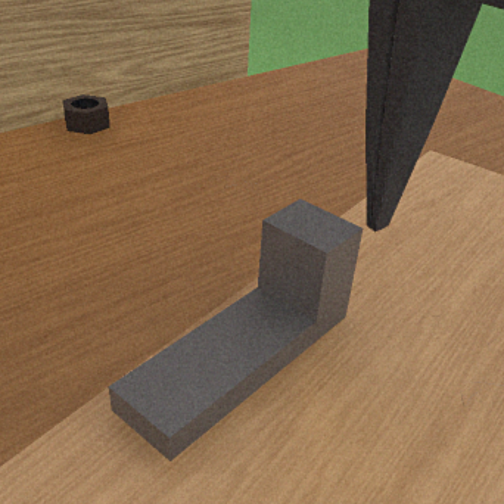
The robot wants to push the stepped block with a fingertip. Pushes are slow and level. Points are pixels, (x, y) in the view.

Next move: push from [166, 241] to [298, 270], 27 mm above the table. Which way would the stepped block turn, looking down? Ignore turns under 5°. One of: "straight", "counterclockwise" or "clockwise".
clockwise
